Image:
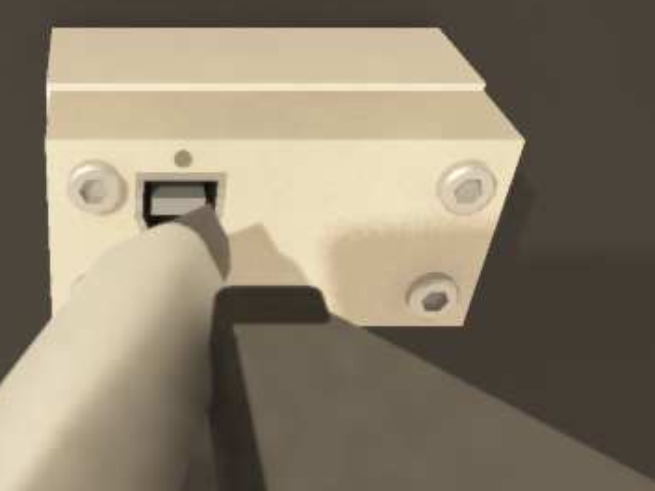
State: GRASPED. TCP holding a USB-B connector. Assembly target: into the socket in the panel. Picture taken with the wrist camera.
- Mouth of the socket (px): (178, 210)
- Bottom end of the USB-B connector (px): (192, 247)
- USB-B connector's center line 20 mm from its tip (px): (146, 330)
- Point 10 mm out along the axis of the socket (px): (185, 256)
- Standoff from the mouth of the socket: 13.5 mm
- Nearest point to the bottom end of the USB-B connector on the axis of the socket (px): (188, 274)
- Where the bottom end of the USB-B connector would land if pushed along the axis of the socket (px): (182, 184)
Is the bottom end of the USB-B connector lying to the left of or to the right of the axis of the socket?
Right
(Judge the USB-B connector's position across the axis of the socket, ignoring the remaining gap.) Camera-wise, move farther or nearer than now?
Farther
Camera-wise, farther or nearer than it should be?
Nearer
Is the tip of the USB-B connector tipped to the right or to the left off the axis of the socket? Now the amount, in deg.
14° right
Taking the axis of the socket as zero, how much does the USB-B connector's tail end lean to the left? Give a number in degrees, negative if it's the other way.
14
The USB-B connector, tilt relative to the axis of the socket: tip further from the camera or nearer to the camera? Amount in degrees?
14° further
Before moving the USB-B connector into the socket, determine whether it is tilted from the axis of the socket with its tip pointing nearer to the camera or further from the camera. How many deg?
14° further
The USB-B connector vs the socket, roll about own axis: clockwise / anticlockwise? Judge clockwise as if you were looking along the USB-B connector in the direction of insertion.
Anticlockwise
